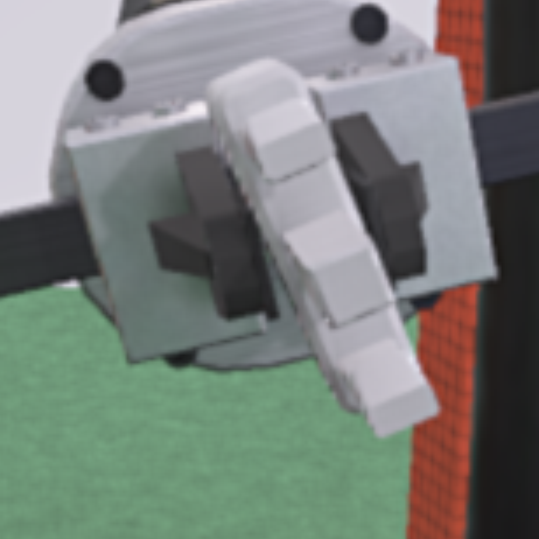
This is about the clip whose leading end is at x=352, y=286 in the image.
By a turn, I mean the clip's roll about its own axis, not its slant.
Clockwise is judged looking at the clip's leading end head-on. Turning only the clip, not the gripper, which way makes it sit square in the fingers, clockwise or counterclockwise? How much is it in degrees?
clockwise, 10 degrees
